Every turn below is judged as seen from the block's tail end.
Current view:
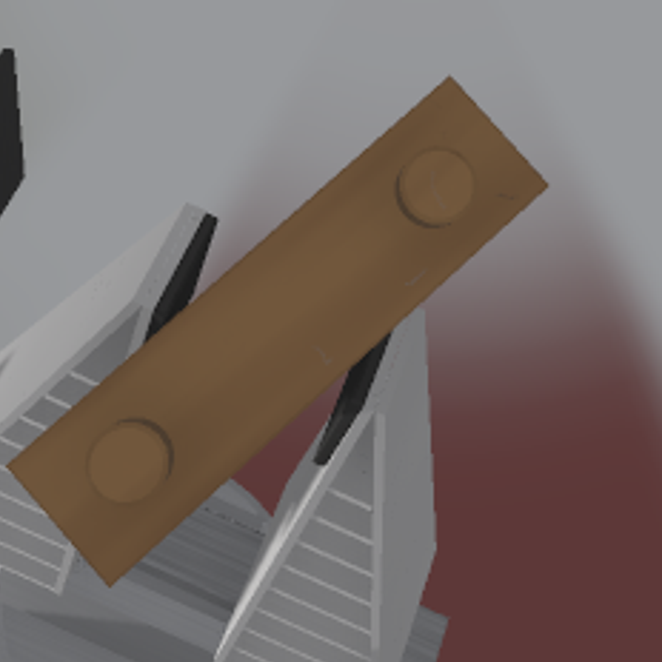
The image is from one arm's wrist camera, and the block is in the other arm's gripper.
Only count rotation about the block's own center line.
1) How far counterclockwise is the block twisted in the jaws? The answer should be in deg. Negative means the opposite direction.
24
